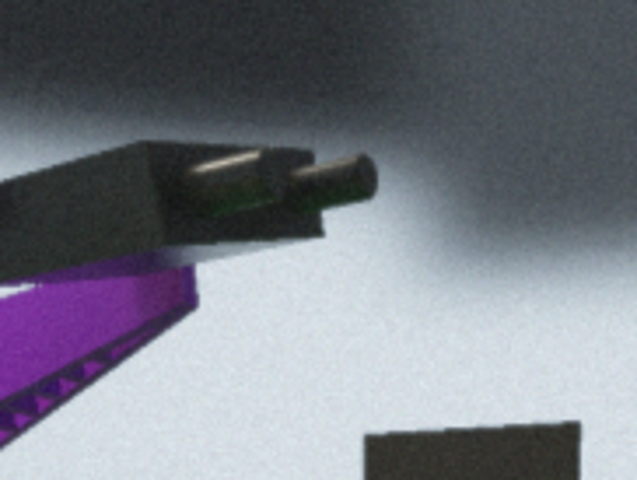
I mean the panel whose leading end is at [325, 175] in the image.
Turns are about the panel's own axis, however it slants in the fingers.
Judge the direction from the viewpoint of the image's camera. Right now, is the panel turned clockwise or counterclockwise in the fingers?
Counterclockwise

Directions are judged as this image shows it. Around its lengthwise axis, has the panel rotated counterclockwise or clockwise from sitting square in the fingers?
Counterclockwise

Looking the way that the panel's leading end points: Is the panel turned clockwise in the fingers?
Yes

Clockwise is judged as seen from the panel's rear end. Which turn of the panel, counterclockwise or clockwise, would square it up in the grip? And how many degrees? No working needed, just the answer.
18° counterclockwise

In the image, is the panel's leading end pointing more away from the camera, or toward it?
Toward
